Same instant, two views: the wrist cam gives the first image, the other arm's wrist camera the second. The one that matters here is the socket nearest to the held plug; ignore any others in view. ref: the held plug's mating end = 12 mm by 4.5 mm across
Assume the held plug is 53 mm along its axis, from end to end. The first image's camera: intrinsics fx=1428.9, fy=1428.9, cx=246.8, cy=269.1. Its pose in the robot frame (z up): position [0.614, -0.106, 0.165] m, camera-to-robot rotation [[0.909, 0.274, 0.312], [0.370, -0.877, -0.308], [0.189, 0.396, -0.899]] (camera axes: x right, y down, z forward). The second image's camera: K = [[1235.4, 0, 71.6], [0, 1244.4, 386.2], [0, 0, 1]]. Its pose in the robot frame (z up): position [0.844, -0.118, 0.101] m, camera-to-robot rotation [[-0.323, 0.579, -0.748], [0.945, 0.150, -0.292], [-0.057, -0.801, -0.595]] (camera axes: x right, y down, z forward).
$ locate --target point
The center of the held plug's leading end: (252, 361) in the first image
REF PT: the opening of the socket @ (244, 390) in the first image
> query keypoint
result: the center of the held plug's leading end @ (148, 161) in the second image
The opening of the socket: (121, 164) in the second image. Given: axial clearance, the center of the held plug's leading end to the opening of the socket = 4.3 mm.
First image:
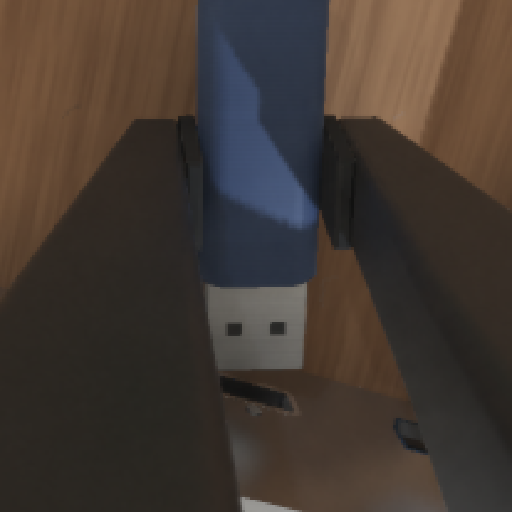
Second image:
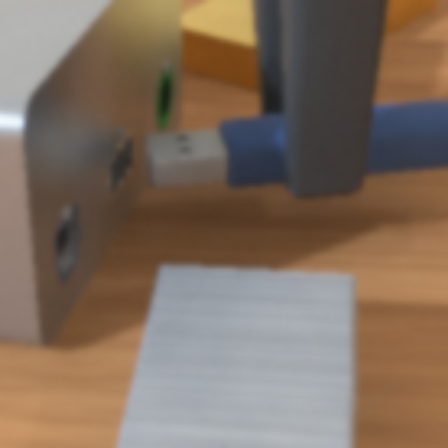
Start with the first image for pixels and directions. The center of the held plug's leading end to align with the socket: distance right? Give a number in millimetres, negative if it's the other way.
0.5
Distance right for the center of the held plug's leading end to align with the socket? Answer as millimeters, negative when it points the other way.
0.5
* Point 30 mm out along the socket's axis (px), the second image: (309, 183)
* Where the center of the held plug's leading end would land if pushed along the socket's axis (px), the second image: (122, 158)
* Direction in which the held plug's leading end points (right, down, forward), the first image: [-0.02, 0.91, 0.42]
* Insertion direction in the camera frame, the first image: [-0.37, 0.88, 0.31]
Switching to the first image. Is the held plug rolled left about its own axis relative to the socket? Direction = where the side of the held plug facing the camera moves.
Yes
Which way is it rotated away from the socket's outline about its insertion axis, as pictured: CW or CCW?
CW
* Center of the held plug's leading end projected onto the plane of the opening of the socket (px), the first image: (239, 391)
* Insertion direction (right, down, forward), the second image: [-0.94, -0.15, 0.29]
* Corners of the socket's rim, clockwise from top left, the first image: (194, 368), (286, 393), (295, 413), (201, 387)
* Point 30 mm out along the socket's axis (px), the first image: (339, 174)
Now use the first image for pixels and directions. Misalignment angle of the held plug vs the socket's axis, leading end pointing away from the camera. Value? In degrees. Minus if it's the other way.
9
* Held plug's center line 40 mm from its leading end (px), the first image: (262, 45)
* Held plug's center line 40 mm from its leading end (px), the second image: (400, 137)
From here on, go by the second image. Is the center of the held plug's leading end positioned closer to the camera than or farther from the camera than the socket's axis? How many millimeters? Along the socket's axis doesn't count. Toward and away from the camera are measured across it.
Farther, 0.4 mm
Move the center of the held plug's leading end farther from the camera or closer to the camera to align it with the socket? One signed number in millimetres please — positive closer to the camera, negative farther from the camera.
0.4
